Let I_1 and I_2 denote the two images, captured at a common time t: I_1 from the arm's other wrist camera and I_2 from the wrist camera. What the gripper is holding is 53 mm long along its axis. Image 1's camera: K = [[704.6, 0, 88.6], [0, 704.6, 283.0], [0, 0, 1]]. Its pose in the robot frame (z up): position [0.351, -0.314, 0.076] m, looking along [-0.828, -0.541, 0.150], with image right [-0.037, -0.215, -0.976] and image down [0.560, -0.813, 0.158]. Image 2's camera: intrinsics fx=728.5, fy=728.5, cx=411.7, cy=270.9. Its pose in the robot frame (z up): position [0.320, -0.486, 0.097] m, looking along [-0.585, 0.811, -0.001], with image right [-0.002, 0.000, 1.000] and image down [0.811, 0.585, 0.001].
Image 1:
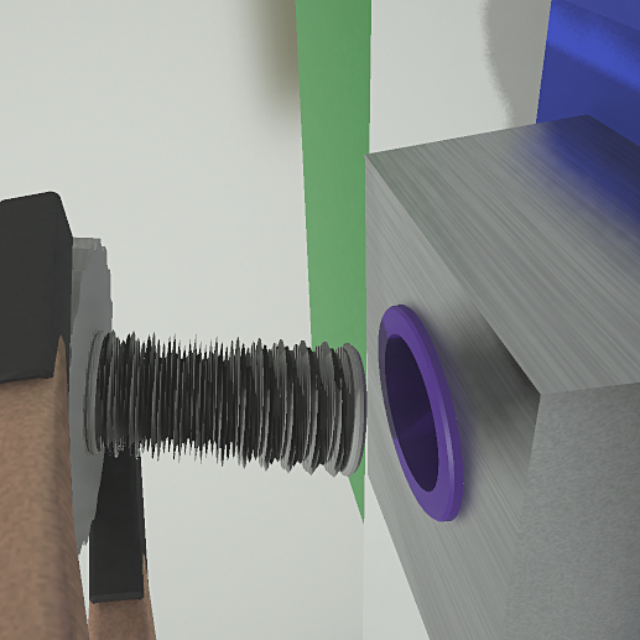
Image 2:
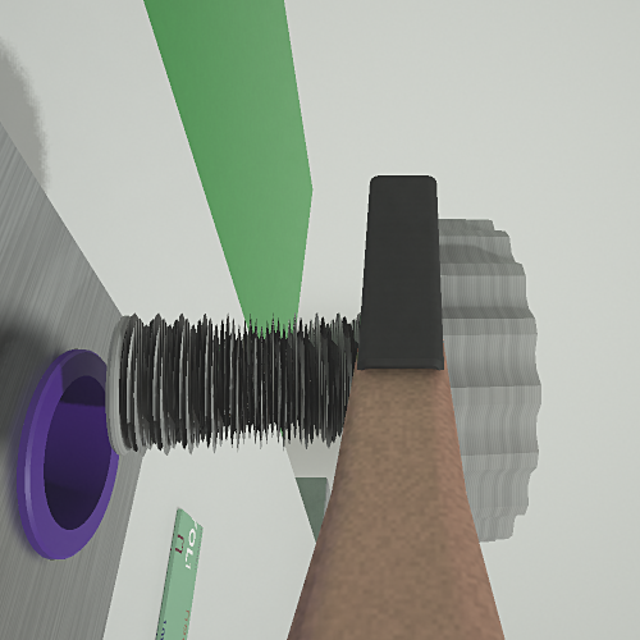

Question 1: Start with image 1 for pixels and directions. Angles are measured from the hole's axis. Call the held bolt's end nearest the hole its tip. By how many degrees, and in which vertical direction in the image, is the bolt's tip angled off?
11.5° down

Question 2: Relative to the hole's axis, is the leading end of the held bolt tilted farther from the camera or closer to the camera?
Farther

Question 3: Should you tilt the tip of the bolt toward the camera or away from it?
toward

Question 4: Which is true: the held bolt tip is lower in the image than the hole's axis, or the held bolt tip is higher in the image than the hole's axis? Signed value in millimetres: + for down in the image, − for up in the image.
-1.1

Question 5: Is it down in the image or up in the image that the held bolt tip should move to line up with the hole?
Down

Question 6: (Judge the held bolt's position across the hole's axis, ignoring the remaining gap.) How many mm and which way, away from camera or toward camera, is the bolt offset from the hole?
9.3 mm away from the camera.
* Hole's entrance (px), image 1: (409, 411)
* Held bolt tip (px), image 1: (352, 409)
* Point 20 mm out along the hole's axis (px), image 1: (257, 430)
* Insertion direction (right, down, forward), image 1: [0.98, -0.16, -0.15]
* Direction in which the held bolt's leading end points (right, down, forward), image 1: [0.99, 0.05, -0.15]
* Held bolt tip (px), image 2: (119, 384)
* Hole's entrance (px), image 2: (81, 450)
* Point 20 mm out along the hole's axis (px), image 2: (224, 451)
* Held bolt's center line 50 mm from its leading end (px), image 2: (465, 376)
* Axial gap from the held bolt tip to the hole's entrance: 5.5 mm
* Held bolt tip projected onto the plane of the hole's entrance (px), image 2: (79, 384)
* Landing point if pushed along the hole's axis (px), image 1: (391, 404)

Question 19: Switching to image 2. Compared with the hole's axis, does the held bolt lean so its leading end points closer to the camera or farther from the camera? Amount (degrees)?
Closer, 11.5°

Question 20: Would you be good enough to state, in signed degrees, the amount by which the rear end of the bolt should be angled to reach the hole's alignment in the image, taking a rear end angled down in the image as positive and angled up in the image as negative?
+2.0°

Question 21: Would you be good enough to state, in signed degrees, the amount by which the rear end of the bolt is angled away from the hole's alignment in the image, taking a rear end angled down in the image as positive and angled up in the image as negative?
-2.0°
